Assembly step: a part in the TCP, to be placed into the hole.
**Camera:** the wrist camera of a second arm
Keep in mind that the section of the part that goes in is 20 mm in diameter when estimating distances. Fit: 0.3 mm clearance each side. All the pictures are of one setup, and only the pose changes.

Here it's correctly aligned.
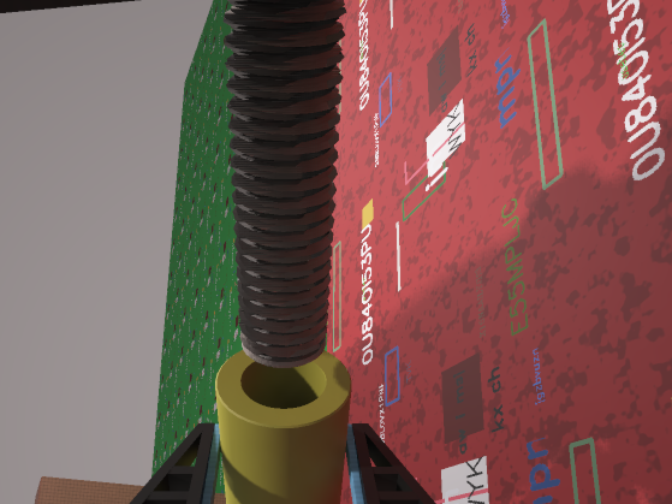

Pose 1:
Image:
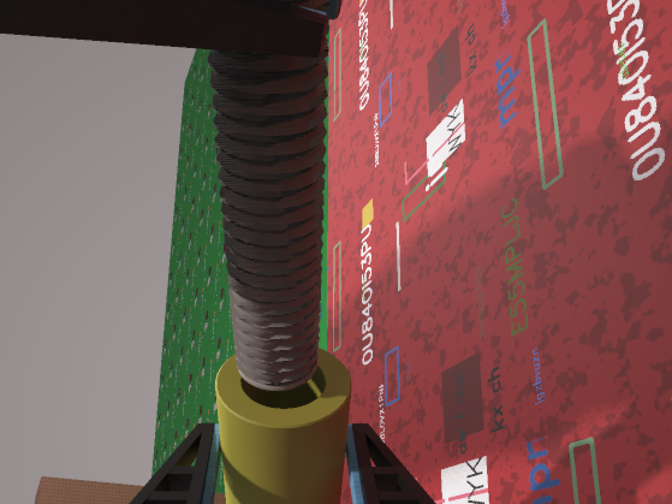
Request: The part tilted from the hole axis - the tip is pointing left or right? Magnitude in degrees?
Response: right, 1°
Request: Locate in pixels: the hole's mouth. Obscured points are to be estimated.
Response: (283, 380)
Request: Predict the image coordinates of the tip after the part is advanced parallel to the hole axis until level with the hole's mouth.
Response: (277, 373)

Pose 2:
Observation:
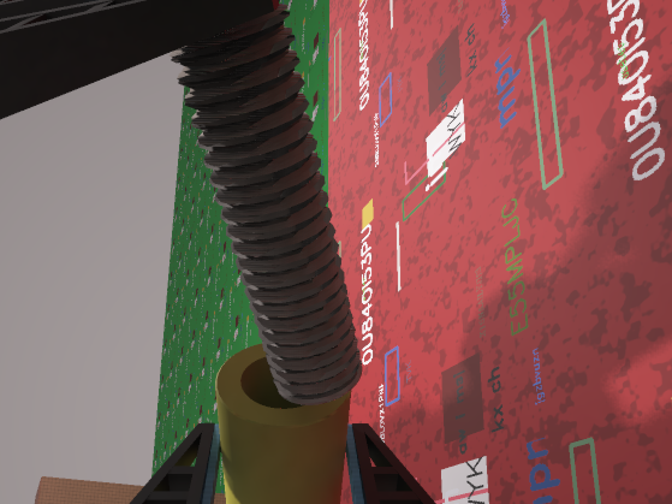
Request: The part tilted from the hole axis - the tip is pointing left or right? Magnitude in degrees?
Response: right, 14°
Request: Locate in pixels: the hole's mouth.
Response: (283, 380)
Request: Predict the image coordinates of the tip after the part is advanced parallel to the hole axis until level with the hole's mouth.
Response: (318, 405)

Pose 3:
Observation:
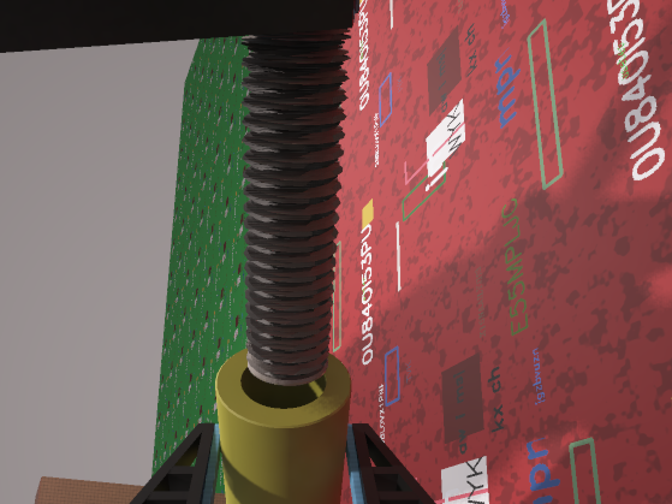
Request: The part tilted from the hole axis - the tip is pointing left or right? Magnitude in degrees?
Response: left, 1°
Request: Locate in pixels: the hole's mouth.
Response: (283, 380)
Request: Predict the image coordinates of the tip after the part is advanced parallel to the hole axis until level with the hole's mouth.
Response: (287, 373)

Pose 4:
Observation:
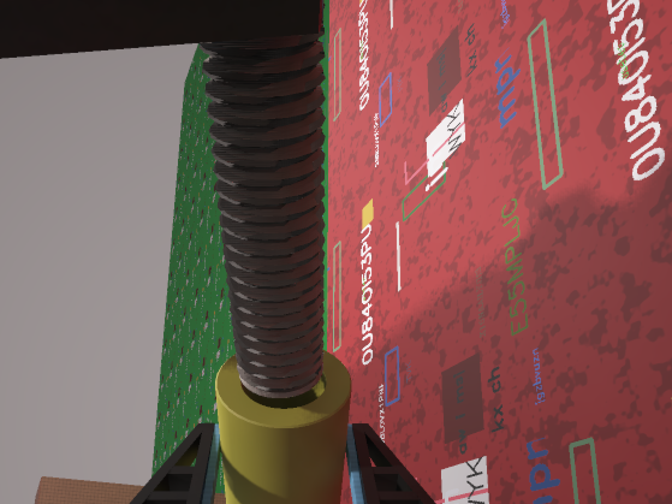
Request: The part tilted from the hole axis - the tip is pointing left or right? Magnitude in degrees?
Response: right, 2°
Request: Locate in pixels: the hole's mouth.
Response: (283, 380)
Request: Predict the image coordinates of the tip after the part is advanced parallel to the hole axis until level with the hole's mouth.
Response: (280, 390)

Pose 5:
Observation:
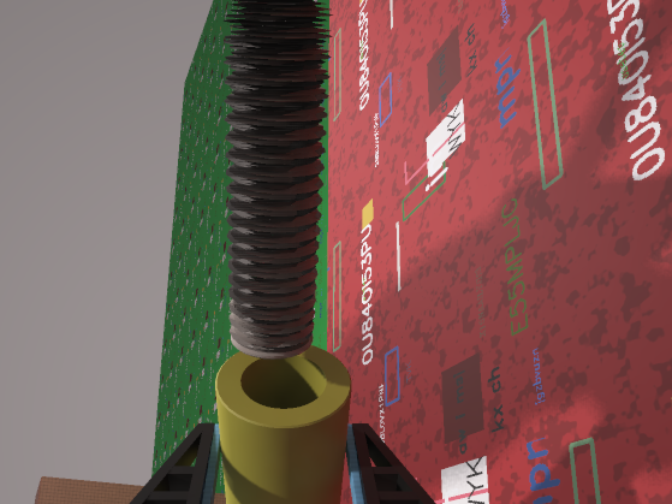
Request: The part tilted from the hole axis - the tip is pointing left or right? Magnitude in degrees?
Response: left, 2°
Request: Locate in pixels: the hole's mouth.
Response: (283, 380)
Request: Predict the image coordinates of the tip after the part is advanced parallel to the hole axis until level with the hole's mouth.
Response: (272, 368)

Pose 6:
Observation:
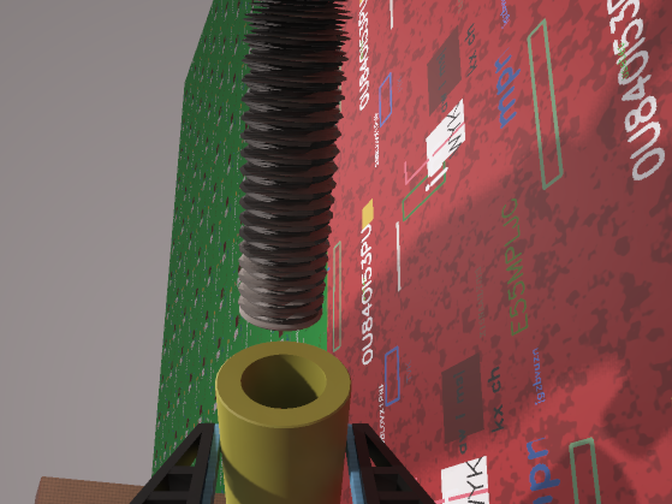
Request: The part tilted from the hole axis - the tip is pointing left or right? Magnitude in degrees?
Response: left, 3°
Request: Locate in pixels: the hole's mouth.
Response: (283, 380)
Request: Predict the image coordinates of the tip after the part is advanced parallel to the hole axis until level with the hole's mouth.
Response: (280, 362)
